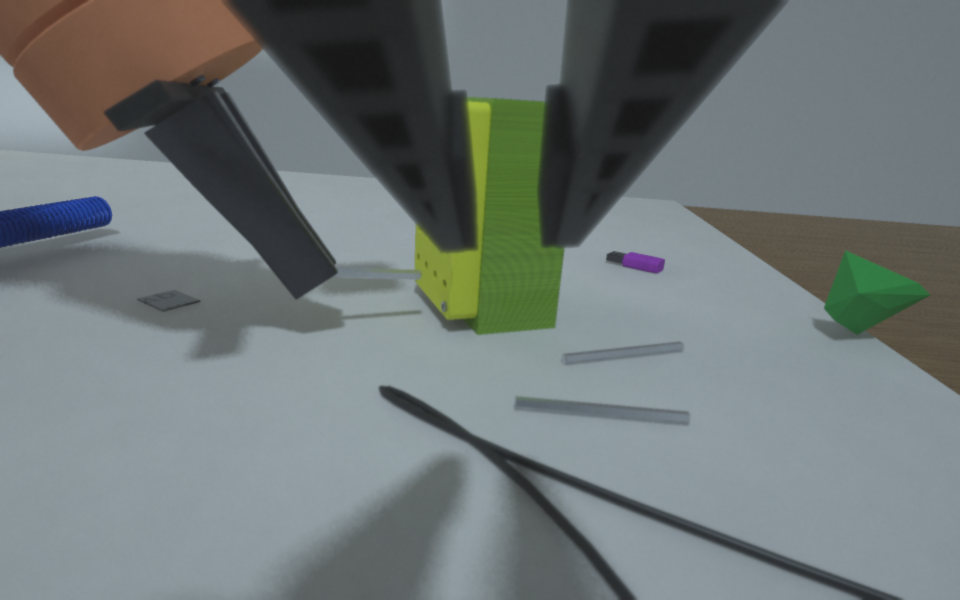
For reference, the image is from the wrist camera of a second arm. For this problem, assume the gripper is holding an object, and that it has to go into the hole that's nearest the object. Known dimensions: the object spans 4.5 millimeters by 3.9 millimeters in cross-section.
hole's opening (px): (435, 274)
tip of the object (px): (420, 274)
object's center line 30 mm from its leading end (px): (353, 272)
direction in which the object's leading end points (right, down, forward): [0.91, 0.01, 0.42]
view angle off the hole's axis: 73 deg
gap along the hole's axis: 7.9 mm
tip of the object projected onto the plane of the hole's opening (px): (436, 273)
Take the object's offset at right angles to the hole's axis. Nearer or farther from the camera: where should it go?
farther
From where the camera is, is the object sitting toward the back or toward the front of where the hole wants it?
front
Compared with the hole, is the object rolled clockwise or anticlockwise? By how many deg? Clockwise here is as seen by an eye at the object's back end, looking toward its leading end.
Unclear from this view: probably between 33 deg clockwise and 14 deg anticlockwise. I'd look again from closer, or from another side.
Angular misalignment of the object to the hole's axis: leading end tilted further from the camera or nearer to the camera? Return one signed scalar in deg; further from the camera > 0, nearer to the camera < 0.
4
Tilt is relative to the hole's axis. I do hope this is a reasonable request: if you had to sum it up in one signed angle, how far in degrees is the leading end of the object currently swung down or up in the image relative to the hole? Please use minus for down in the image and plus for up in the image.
-4°
